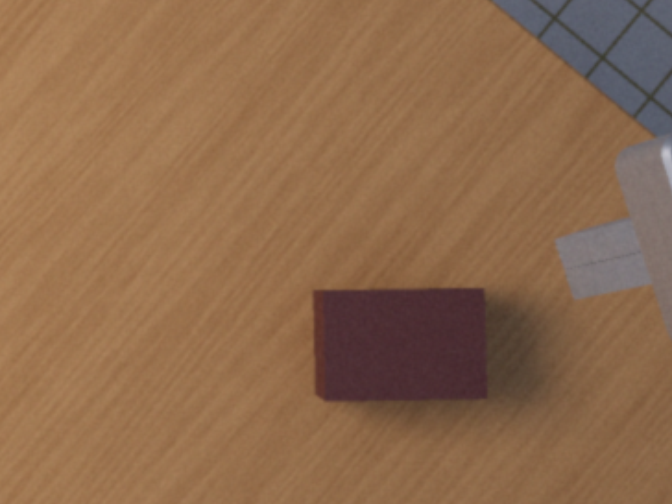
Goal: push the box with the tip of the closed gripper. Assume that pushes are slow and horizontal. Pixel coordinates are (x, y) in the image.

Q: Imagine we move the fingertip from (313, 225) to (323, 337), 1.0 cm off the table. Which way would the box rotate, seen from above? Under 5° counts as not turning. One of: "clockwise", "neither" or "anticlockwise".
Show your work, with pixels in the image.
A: In the image, it goes mostly down.
The center of mass is at (397, 342). Projected to the push's height, it's at (393, 341).
The push's line passes left of the center of mass.
Pushing down, left of the center of mass, turns it counterclockwise.
Answer: anticlockwise
